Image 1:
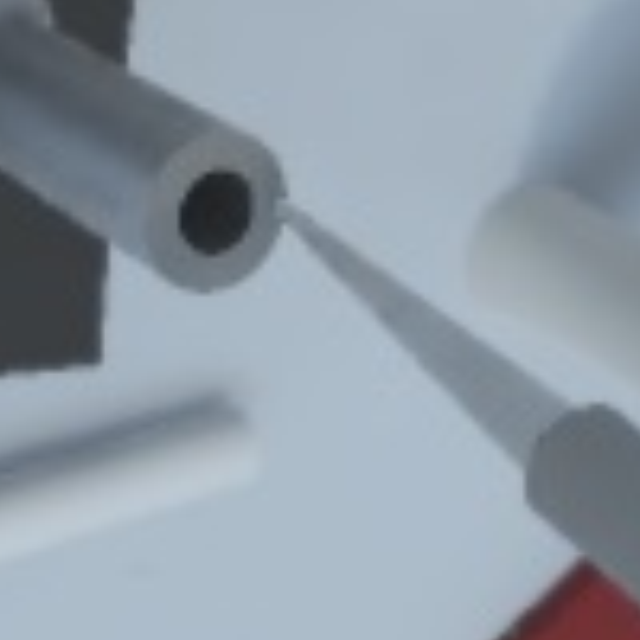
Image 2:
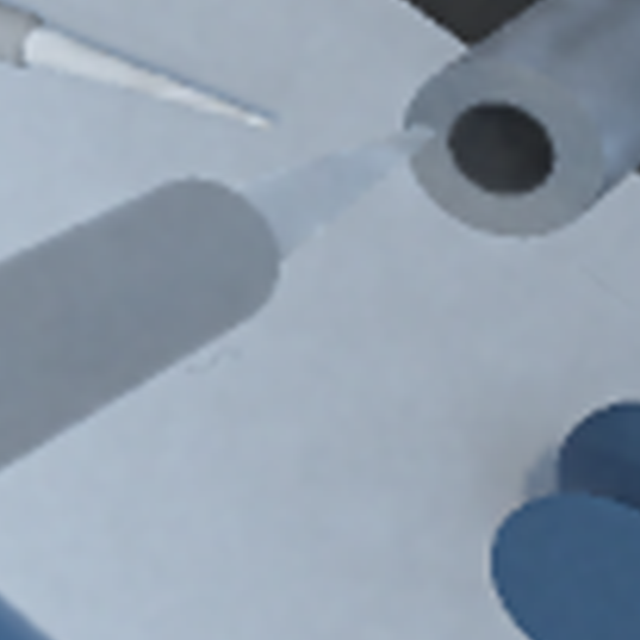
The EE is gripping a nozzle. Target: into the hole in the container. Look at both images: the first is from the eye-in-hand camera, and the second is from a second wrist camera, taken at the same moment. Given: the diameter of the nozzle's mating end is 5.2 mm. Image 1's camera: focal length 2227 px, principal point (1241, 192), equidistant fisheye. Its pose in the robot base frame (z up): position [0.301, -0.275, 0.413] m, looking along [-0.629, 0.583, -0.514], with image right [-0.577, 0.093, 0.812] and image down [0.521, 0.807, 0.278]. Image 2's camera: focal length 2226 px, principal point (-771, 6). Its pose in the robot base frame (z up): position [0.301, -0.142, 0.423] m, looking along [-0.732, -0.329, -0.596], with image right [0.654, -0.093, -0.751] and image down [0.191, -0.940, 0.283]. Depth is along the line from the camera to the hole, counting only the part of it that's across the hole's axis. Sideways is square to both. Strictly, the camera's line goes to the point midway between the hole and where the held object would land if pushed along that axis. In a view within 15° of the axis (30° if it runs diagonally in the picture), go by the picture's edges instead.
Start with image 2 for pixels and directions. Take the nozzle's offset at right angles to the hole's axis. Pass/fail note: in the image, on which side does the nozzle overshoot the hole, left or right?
Left
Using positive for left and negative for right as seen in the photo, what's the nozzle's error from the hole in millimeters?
+3.7 mm
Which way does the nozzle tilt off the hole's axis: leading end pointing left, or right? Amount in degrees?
Left, 3°
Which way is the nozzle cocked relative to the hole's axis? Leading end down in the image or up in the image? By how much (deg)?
Down, 10°
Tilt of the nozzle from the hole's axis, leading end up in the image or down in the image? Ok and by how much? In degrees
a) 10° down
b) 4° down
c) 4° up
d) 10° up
a
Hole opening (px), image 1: (216, 212)
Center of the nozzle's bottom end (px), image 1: (276, 200)
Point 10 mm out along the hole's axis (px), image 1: (294, 257)
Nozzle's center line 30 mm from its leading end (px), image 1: (539, 430)
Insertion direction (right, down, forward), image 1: [-0.81, -0.28, 0.51]
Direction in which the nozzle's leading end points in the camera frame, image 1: [-0.77, -0.44, 0.46]
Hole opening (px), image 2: (500, 149)
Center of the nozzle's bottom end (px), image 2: (425, 132)
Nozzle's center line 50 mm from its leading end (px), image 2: (52, 333)
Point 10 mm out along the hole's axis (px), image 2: (428, 205)
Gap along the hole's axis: 1.8 mm
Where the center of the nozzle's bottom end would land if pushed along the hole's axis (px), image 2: (438, 123)
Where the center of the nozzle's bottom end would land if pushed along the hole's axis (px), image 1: (262, 193)
